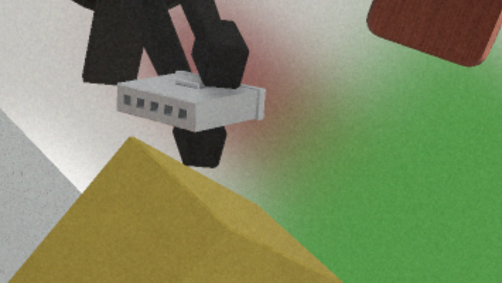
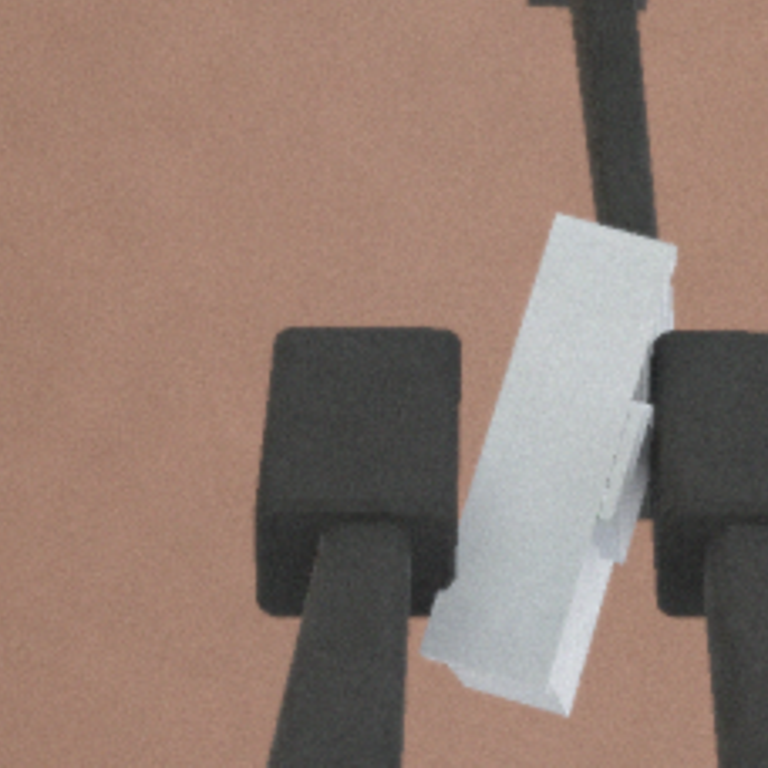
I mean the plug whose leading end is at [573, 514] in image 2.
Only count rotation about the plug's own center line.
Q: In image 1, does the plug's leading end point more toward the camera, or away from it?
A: Toward

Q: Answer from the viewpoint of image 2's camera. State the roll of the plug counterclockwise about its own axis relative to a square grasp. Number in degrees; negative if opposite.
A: -16.4

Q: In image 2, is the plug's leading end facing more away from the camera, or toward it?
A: Away
